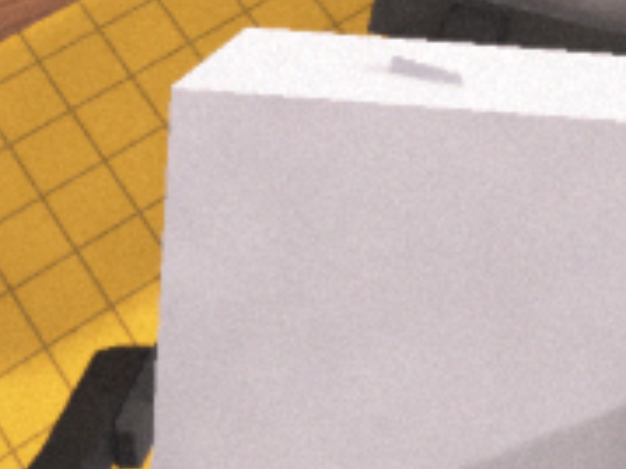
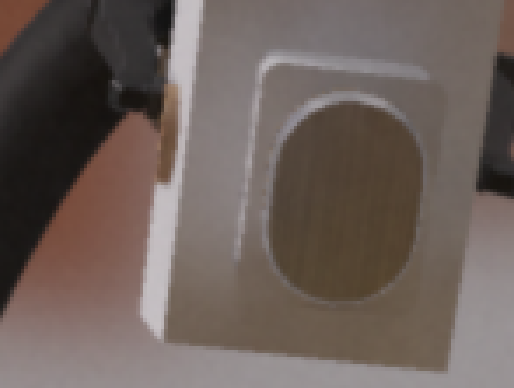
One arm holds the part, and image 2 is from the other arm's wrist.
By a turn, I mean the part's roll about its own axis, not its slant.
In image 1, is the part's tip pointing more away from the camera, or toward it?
away
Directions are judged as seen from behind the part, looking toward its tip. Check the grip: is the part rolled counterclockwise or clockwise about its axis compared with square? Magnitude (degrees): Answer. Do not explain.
5.6° clockwise
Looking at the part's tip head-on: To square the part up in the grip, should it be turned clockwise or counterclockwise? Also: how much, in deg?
5.6° clockwise
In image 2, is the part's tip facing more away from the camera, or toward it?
toward
